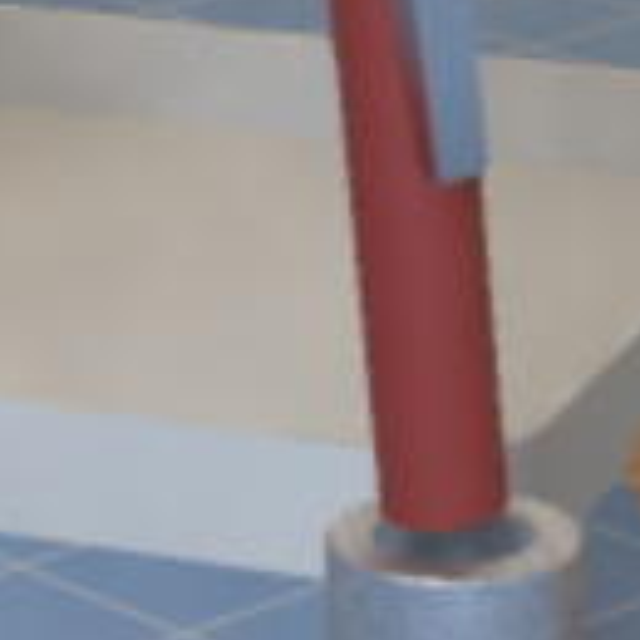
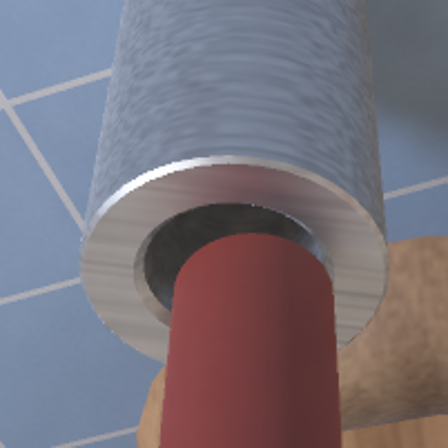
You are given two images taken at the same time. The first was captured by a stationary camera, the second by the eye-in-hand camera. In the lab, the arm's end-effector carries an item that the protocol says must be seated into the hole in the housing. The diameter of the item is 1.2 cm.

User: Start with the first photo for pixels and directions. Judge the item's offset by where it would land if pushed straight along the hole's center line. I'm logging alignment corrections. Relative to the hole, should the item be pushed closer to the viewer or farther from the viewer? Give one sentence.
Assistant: It should be pushed closer to the viewer.
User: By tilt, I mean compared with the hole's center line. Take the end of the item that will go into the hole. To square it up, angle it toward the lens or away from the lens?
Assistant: Toward the lens
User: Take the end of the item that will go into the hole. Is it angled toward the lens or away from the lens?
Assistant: Away from the lens
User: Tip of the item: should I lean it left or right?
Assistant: Left.
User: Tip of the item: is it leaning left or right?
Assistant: Right.
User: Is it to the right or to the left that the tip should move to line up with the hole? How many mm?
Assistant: 1 mm right
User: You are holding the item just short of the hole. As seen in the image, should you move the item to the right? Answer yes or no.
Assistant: Yes
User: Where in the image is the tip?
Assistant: (444, 505)
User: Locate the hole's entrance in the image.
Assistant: (454, 533)
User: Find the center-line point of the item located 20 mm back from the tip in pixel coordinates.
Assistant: (425, 300)
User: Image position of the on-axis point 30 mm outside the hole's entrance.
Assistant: (456, 220)
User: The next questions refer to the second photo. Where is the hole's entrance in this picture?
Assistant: (233, 276)
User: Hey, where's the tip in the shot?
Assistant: (253, 296)
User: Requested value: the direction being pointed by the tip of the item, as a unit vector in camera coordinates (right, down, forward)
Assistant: [0.01, -0.44, 0.90]
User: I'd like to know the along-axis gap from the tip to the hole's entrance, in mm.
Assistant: 2
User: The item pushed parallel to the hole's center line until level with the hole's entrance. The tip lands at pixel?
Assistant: (254, 273)
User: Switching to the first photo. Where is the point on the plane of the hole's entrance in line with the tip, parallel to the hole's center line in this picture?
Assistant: (444, 528)
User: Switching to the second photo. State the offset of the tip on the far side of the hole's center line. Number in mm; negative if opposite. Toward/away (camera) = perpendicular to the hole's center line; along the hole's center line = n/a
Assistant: 0
